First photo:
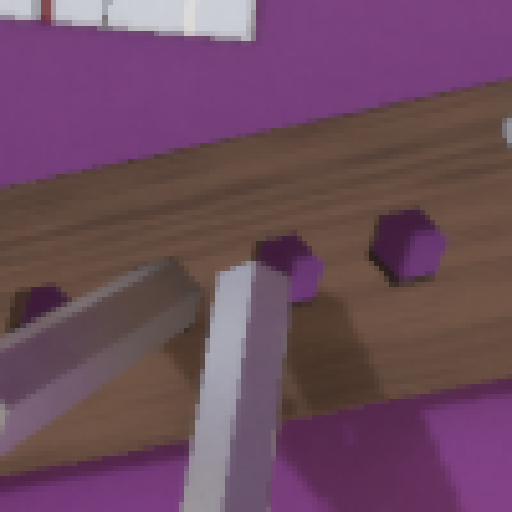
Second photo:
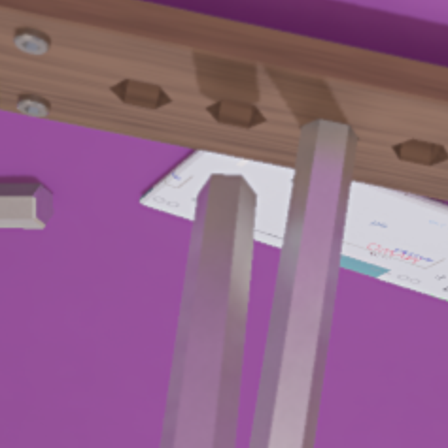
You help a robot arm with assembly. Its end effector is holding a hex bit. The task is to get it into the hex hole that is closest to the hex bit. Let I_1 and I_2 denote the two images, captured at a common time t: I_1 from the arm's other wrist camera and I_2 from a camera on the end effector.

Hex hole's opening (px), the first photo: (283, 272)
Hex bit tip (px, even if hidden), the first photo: (254, 290)
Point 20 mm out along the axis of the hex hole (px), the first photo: (245, 300)
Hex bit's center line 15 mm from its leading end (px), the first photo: (242, 388)
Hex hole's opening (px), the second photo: (236, 114)
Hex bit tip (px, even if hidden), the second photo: (227, 192)
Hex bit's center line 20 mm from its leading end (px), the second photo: (215, 292)
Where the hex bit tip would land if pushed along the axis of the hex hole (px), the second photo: (241, 115)
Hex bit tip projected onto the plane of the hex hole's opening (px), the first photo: (276, 274)
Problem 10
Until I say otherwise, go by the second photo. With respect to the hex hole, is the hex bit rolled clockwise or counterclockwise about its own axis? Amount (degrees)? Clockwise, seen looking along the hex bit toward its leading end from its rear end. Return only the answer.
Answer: 12° counterclockwise
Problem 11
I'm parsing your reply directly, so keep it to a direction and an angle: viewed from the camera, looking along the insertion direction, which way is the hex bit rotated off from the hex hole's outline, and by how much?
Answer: counterclockwise 12°
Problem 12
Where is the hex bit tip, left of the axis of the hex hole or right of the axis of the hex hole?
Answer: Right
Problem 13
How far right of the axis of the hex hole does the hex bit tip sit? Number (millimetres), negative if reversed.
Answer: 0.8
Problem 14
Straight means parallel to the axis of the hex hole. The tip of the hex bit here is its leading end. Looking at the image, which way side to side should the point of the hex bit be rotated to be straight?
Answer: Right
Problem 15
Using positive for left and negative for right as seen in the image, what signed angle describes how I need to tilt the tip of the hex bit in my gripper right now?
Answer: -2°
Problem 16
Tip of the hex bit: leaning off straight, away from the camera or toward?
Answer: Away
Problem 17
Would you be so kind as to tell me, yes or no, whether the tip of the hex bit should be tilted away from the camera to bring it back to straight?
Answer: No
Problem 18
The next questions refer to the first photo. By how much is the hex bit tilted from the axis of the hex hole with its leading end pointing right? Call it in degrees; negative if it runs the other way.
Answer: -5
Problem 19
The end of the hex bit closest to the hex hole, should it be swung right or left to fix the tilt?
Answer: It should be swung right.
